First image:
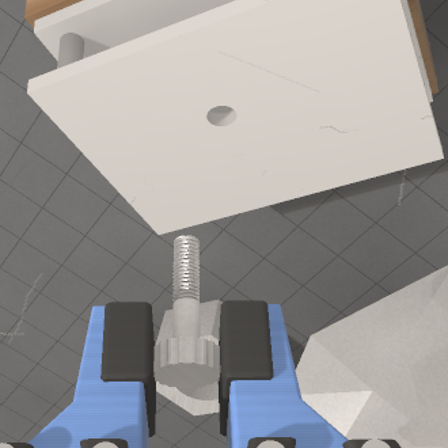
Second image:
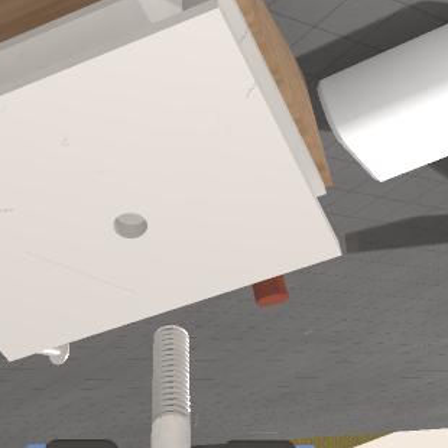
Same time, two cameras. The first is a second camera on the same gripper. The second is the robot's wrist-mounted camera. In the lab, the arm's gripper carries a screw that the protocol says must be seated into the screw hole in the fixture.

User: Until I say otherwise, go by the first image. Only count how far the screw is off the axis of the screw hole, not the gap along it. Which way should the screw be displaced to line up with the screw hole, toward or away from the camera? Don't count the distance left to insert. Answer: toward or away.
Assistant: toward

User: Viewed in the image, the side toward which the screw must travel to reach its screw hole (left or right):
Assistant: Right
